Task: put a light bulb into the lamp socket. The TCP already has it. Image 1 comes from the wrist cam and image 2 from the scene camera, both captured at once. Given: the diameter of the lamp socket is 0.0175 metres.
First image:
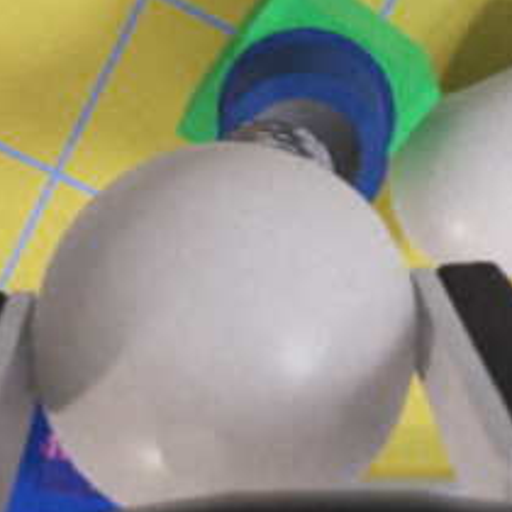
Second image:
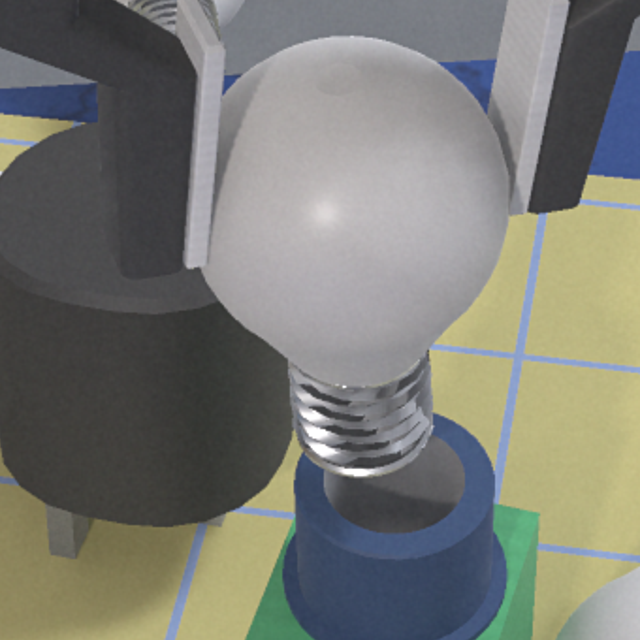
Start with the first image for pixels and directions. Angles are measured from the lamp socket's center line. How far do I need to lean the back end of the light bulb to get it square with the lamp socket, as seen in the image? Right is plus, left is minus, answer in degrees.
2°
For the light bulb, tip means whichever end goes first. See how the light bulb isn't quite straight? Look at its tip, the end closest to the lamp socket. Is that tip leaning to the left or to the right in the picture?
Right
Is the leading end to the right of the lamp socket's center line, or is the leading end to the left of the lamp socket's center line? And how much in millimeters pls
left, 3.6 mm
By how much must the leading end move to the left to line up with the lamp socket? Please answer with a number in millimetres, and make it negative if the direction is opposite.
-3.6
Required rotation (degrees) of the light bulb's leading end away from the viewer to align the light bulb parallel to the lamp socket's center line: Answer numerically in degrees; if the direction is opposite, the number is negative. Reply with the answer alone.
0
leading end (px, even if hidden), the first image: (271, 176)
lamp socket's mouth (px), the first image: (301, 157)
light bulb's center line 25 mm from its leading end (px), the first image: (246, 265)
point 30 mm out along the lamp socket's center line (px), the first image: (290, 254)
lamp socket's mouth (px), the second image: (394, 478)
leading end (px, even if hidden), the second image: (363, 427)
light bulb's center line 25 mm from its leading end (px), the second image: (353, 283)
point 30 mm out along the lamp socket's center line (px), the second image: (393, 308)
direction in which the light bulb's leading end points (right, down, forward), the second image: [0.08, 0.65, 0.76]
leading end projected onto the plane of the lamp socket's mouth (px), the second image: (364, 480)
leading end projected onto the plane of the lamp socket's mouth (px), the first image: (276, 150)
